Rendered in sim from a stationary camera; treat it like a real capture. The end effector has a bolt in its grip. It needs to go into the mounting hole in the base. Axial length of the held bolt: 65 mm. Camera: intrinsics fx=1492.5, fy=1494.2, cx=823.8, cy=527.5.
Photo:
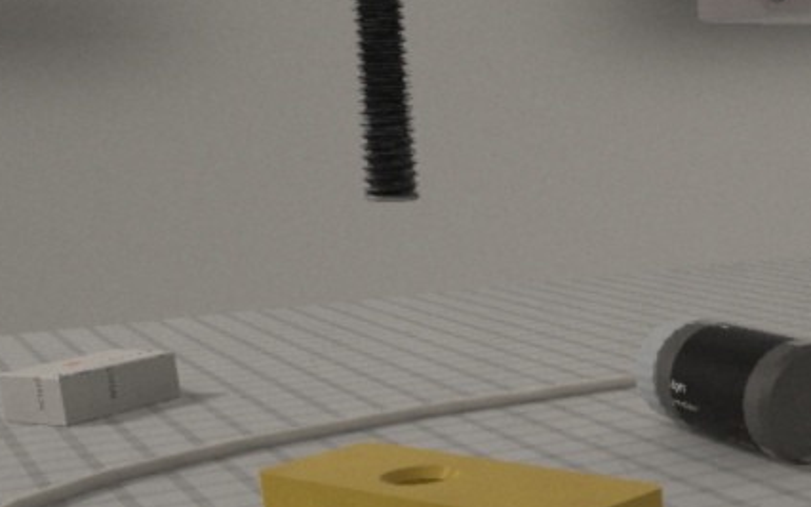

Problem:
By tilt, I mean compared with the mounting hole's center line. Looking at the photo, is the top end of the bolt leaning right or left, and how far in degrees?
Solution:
Right, 2°

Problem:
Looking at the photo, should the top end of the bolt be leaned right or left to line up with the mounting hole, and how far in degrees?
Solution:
Left, 2°
